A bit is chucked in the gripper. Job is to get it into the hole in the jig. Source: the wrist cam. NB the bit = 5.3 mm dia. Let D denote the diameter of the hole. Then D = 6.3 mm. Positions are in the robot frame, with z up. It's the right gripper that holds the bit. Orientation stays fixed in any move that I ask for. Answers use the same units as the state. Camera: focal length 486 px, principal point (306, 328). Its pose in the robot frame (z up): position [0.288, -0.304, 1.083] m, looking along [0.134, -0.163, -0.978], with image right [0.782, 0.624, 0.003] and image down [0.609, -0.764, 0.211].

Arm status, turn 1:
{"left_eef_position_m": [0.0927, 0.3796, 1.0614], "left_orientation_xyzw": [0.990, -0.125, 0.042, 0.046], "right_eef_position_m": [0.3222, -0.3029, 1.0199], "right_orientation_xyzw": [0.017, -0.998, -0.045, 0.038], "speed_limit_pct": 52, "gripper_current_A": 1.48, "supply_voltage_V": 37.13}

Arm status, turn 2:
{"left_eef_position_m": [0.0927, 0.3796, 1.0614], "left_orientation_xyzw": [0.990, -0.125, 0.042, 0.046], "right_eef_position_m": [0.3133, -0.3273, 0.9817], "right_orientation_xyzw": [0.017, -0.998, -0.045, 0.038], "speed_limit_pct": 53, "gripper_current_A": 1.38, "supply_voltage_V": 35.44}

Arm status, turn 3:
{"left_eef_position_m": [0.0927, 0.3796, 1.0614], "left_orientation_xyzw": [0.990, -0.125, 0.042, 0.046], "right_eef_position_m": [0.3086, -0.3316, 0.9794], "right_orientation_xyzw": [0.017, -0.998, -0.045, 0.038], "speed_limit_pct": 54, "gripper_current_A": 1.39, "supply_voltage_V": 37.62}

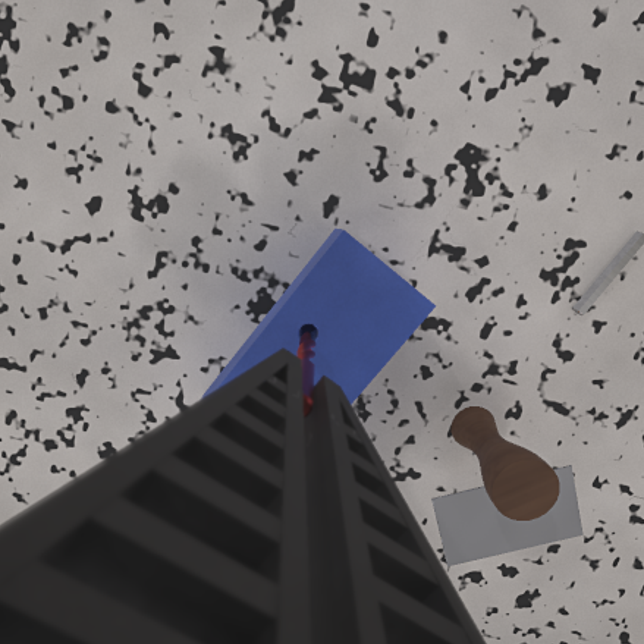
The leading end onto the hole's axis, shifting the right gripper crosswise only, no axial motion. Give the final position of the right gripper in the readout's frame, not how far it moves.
[0.3077, -0.3302, 0.9794]
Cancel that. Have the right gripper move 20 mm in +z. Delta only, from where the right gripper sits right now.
[0.0000, 0.0000, 0.0200]
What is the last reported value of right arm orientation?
[0.017, -0.998, -0.045, 0.038]
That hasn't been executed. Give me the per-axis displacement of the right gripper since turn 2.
[-0.0047, -0.0043, -0.0023]
